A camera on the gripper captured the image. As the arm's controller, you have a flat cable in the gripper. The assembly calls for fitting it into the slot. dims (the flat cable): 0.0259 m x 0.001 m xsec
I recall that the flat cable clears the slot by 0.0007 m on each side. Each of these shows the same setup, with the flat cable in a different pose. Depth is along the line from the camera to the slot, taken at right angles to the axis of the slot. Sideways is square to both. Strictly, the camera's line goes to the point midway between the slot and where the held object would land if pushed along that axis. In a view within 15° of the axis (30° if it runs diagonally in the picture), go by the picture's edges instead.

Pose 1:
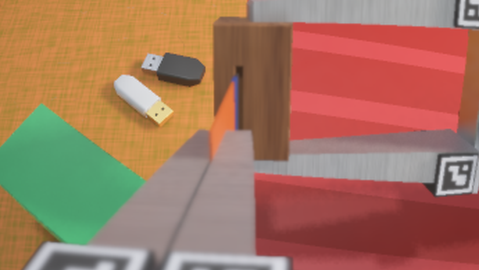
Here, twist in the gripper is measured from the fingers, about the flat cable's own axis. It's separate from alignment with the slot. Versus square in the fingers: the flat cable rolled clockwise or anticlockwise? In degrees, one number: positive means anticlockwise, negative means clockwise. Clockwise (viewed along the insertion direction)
0
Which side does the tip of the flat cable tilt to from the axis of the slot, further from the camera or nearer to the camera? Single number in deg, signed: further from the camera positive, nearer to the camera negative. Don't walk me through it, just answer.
0
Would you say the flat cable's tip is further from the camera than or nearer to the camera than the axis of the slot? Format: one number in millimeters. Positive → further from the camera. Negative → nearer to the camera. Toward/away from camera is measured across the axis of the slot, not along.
0.0
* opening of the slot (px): [239, 108]
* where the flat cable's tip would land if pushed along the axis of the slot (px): [239, 108]

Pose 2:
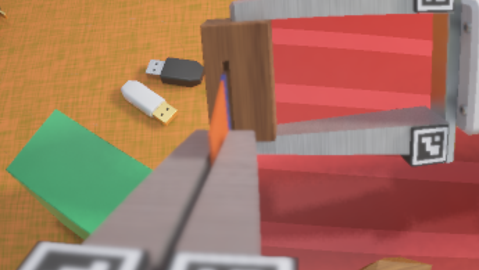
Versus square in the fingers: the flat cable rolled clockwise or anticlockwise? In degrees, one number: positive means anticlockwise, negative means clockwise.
5
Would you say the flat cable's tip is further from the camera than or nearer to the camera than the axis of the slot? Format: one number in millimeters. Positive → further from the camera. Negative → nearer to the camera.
-5.7
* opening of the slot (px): [228, 97]
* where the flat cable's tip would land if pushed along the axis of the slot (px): [238, 85]

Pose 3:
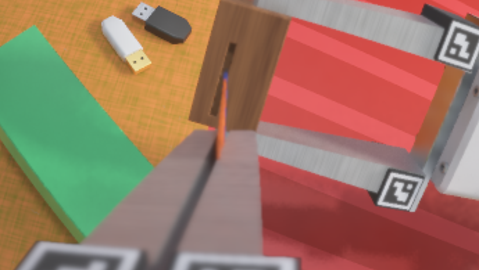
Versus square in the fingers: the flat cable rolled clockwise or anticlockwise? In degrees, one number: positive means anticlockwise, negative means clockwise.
-3
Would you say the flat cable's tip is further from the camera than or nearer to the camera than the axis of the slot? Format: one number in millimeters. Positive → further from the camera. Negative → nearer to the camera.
1.2
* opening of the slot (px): [222, 80]
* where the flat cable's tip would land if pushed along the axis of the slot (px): [232, 89]

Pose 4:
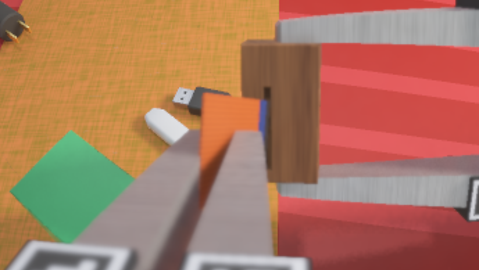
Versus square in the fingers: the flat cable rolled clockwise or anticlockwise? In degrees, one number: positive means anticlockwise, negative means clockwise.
-2
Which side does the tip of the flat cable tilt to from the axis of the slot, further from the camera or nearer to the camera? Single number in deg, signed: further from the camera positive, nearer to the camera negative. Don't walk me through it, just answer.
9
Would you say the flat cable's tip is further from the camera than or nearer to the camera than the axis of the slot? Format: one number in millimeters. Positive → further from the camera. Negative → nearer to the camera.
2.9
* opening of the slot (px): [267, 129]
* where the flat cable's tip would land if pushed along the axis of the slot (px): [267, 139]

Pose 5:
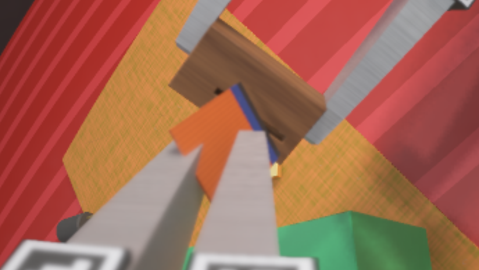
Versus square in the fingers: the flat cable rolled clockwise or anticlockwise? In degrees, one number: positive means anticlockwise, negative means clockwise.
30
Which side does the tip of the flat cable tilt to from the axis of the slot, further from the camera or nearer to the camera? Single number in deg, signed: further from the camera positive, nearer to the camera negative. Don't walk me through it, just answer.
0
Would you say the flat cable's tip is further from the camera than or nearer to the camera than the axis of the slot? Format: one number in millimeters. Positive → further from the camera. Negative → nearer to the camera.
-1.6
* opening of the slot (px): [250, 115]
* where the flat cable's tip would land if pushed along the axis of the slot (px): [260, 113]

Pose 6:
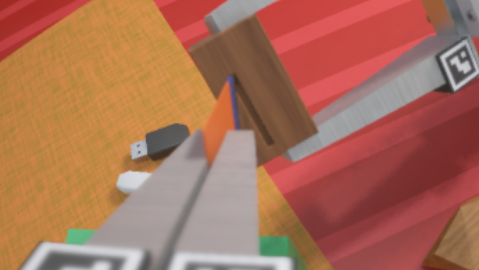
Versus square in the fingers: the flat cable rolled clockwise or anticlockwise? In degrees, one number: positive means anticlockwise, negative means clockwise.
7
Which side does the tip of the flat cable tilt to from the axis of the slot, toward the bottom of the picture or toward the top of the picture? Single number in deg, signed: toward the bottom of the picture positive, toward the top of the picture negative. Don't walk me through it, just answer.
-7
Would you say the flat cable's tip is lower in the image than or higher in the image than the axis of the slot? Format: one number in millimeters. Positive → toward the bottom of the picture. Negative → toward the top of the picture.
-0.9
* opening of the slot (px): [251, 111]
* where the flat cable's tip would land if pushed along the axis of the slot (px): [234, 108]

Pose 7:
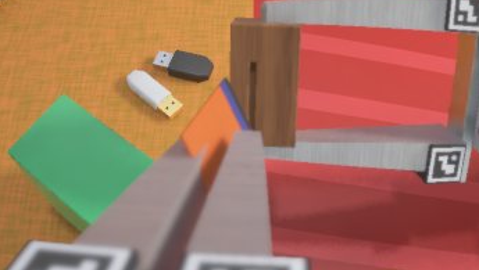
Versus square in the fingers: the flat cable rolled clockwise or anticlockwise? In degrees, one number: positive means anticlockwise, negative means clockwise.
26
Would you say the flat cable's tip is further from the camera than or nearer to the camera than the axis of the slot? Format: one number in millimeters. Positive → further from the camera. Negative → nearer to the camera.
-2.6
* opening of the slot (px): [252, 99]
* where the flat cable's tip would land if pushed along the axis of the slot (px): [250, 91]

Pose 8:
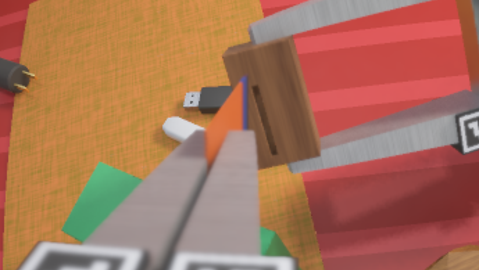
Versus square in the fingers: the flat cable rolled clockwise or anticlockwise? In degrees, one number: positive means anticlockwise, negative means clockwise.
0
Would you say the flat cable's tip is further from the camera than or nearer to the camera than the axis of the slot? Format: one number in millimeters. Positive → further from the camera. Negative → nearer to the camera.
-9.4
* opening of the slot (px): [264, 121]
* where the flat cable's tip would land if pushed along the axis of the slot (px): [255, 92]
